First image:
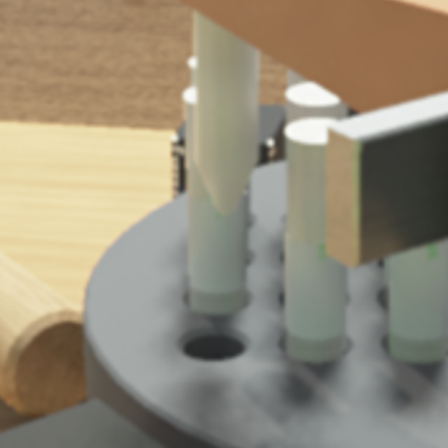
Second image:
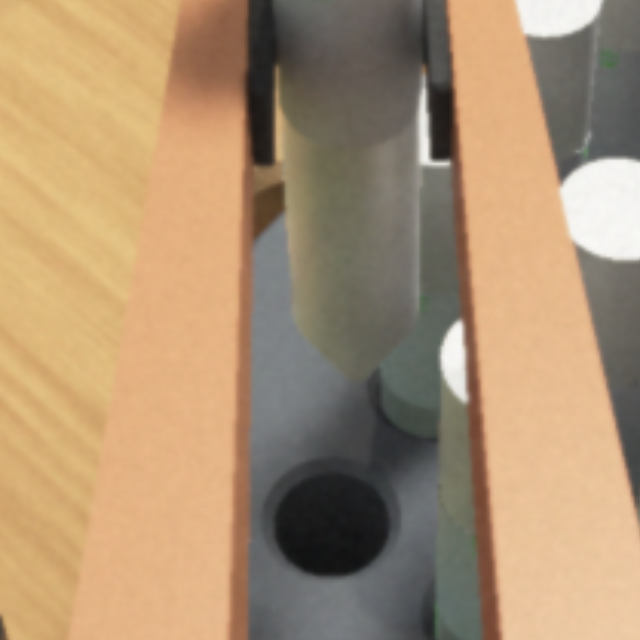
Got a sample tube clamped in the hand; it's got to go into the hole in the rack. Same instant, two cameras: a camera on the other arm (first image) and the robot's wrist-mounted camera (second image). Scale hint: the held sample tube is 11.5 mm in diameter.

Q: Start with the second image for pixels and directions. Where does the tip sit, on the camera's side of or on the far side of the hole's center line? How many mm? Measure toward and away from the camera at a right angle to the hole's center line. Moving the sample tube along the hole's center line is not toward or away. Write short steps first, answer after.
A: The second image: tip at (356, 368), hole at (331, 518)
The first image: tip at (226, 211), hole at (213, 343)
Let g be the gap along the axis, d the offset away from the second image's camera, and s the offset to the right in the second image
s ≈ 3.0 mm
In the second image it looks 13.4 mm out along the axis: 0.51 g + 0.86 d - 0.01 s = 13.4
In the first image it looks 24.6 mm out along the axis: 0.88 g + 0.39 d + 0.26 s = 24.6
Solving: g = 27.3 mm, d = -0.6 mm
Answer: Camera's side, 0.6 mm
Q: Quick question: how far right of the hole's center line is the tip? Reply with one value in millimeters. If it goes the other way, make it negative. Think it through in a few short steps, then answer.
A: Tip at (356, 368), hole at (331, 518)
Gap along the axis ≈ 27.3 mm
Pushed straight in, it lands at (361, 521)
Its miss has a component of 29.3 px right
Scale that way ≈ 9.69 px/mm
Offset = 29.3 / 9.69 = 3.0 mm
Answer: 3.0
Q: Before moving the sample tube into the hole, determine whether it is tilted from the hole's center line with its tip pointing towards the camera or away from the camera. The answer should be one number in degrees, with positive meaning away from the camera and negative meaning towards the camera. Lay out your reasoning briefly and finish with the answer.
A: Tip at (356, 368)
30 mm back along its center line: (351, 168)
If it were straight, that would be at (351, 162)
The difference has a component of 5.9 px towards the camera
At about 9.17 px/mm, that's 5.9 / 9.17 = 0.6 mm
Its top leans asin(0.6 / 30) = 1° that way, so its tip points away from the camera
Answer: 1
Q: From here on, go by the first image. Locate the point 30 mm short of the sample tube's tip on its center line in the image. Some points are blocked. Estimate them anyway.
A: (226, 58)
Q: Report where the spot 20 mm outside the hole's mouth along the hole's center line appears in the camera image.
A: (212, 250)
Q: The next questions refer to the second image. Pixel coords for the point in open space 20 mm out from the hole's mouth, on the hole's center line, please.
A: (326, 408)
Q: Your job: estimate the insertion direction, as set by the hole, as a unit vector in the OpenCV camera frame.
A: [0.02, 0.73, 0.69]
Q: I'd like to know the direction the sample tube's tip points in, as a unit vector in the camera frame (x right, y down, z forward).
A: [0.02, 0.71, 0.70]
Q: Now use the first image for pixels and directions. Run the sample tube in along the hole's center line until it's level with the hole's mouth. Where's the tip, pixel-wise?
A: (228, 340)
